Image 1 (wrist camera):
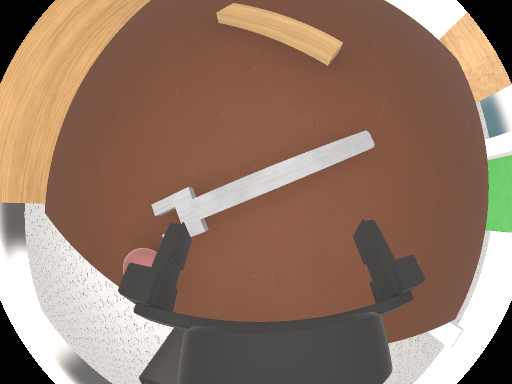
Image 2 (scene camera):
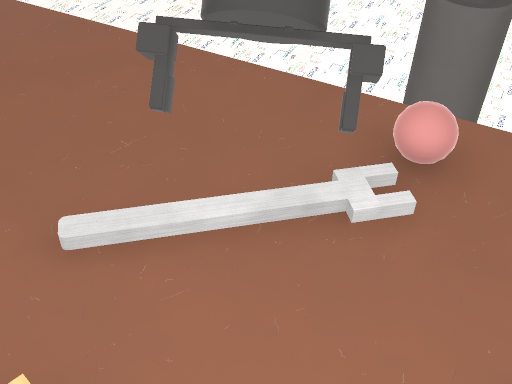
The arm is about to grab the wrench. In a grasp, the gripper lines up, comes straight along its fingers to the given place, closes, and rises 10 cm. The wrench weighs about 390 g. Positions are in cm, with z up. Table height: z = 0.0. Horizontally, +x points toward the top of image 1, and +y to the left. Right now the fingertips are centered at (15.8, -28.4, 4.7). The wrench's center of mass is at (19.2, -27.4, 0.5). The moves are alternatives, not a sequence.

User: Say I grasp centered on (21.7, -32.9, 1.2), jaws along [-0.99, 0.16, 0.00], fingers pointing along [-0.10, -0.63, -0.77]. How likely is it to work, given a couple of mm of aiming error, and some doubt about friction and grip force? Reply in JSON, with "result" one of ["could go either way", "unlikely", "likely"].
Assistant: {"result": "unlikely"}

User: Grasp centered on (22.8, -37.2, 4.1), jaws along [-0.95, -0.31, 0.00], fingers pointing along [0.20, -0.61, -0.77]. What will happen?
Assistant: The fingers miss it, and close on air.

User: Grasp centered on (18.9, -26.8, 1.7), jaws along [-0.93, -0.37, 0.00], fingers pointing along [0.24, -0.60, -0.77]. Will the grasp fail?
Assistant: Yes
